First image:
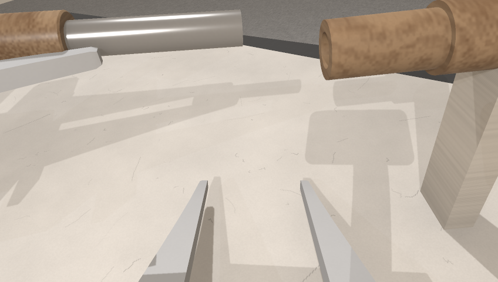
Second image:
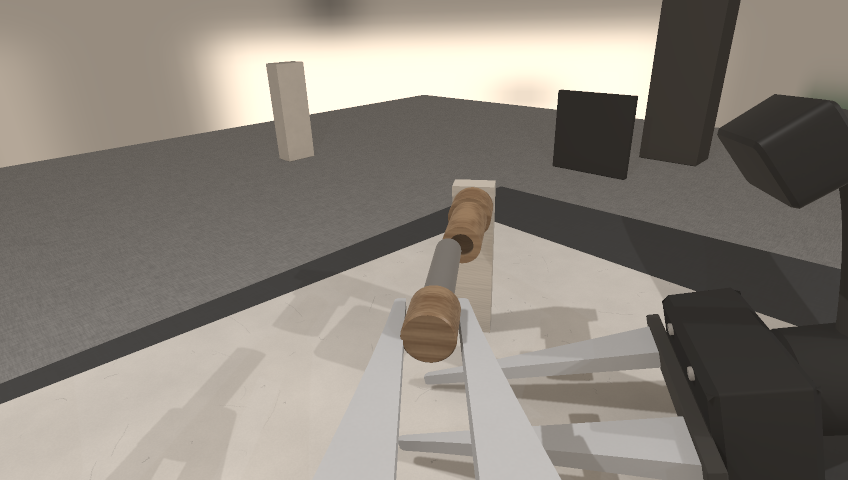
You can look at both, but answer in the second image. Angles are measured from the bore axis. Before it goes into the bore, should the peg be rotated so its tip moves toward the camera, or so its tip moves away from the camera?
It should be rotated so its tip moves toward the camera.
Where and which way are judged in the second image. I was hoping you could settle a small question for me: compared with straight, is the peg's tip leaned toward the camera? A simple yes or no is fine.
No
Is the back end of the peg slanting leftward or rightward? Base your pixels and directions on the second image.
It slants rightward.
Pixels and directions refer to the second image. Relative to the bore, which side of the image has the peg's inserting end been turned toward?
Left
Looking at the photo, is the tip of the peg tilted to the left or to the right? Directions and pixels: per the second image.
To the left.
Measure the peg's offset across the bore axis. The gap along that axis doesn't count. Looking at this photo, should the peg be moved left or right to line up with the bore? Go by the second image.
It should be moved right.
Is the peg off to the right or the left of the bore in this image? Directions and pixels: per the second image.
The left
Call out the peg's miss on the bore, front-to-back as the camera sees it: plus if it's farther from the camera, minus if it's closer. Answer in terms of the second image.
-8.1 mm
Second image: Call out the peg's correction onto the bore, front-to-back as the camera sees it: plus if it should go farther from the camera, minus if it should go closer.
+8.1 mm
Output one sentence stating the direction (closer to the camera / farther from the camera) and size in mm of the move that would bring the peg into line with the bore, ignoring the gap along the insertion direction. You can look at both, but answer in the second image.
Move it 8.1 mm farther from the camera.
